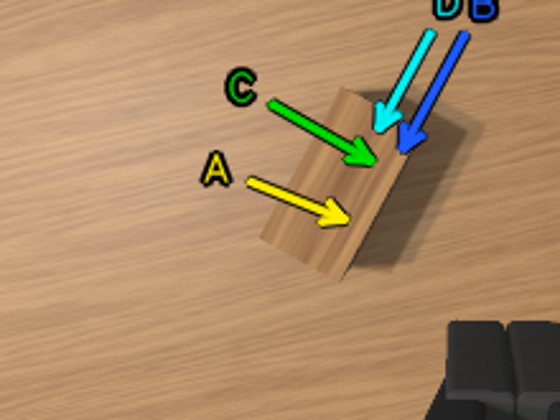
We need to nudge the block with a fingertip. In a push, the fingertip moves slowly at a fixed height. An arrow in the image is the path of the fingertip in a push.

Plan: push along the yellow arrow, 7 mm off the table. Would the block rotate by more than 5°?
Yes

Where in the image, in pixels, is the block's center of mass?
(346, 181)

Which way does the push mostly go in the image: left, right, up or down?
right

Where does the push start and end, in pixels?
From (250, 181) to (344, 219)
